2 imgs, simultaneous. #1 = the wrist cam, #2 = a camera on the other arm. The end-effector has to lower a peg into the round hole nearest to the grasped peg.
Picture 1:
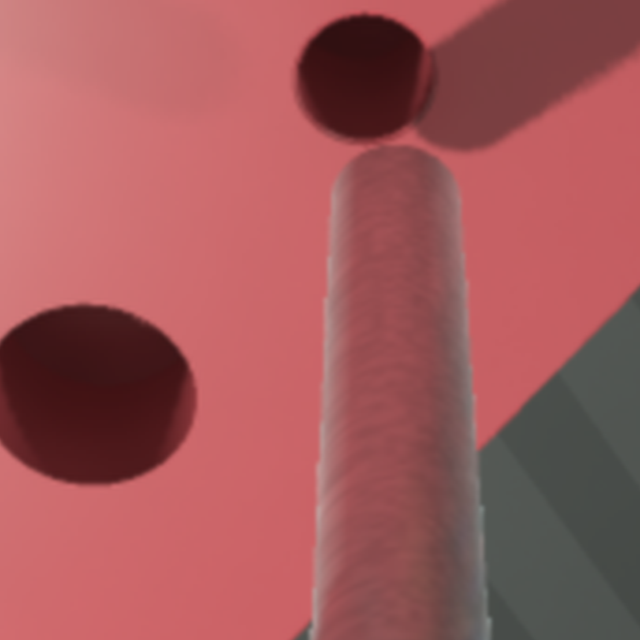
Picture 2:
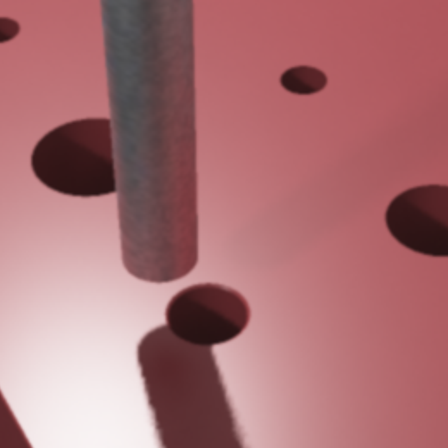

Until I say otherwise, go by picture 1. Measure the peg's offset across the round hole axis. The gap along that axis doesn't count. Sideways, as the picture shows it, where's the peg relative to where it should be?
Too far right
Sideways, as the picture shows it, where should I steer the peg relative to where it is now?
Further left
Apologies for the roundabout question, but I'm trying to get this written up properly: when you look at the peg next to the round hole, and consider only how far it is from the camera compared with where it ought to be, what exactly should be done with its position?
Move it closer to the camera
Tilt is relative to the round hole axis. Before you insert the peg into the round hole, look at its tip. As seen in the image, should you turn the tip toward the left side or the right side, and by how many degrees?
The left side, 2 degrees
